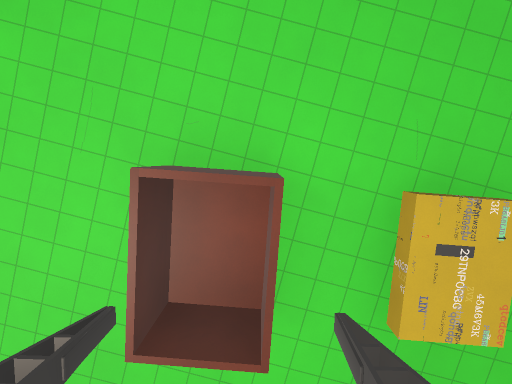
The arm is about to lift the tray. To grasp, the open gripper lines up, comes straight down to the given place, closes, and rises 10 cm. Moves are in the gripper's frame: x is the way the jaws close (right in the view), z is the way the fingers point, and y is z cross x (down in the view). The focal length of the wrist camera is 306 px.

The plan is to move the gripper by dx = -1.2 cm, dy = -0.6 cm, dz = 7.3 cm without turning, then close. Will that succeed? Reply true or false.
true

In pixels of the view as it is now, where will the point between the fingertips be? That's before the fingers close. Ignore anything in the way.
(219, 249)

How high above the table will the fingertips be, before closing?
1.3 cm

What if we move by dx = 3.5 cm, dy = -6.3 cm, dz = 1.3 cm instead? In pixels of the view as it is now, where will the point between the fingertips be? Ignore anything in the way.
(316, 154)

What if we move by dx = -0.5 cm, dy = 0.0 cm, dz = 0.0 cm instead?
(212, 318)

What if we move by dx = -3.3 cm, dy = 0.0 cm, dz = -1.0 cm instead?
(127, 330)

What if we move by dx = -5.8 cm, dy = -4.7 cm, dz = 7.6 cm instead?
(146, 180)
